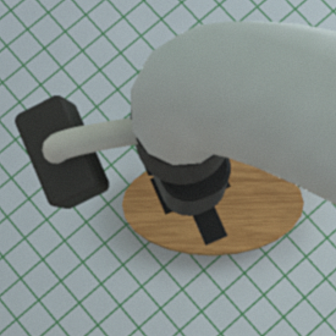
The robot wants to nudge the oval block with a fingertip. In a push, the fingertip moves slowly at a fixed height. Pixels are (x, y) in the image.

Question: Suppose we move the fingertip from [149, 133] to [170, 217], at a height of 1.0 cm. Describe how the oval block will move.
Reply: It slides, and turns counterclockwise by about 30° (seen from above).
